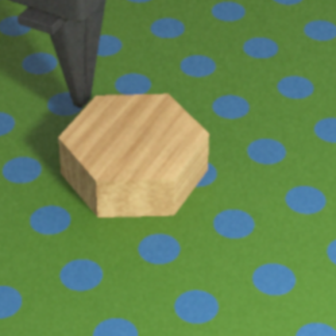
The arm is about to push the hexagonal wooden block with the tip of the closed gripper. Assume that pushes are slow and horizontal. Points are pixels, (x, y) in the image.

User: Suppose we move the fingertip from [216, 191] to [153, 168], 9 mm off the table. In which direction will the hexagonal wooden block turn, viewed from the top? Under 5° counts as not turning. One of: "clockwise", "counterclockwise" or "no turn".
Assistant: no turn
